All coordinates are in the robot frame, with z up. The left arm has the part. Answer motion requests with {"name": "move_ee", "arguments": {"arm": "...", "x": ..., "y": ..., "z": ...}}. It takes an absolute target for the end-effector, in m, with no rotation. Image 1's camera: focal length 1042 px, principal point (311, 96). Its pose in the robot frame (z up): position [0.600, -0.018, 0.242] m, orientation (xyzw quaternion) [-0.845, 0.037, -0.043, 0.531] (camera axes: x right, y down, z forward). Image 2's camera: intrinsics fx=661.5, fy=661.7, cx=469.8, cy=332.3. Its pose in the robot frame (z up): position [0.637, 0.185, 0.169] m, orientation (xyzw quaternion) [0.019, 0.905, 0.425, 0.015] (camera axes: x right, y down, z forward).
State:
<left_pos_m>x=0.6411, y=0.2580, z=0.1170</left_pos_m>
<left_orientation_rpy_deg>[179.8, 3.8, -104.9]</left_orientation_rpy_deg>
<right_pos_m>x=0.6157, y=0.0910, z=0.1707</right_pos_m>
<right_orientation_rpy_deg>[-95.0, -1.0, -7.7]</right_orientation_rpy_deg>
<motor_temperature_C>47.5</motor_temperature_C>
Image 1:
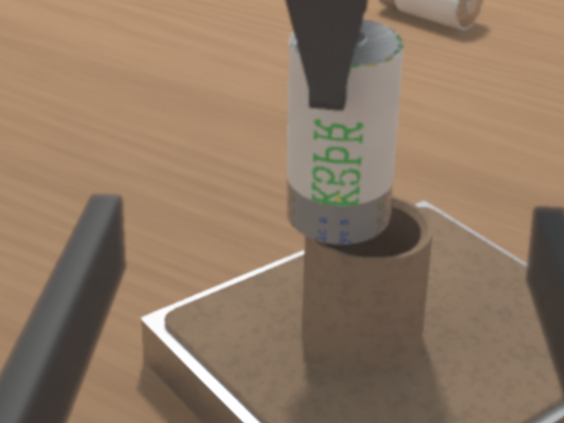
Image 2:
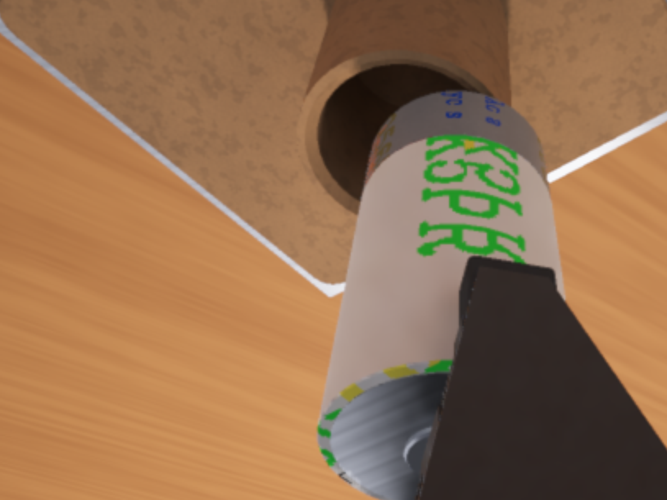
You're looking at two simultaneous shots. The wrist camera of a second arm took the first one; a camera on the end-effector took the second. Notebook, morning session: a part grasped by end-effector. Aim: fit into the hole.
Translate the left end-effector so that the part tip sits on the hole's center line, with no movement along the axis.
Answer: {"name": "move_ee", "arguments": {"arm": "left", "x": 0.6507, "y": 0.2551, "z": 0.1170}}
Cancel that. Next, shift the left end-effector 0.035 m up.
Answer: {"name": "move_ee", "arguments": {"arm": "left", "x": 0.6411, "y": 0.2580, "z": 0.1520}}
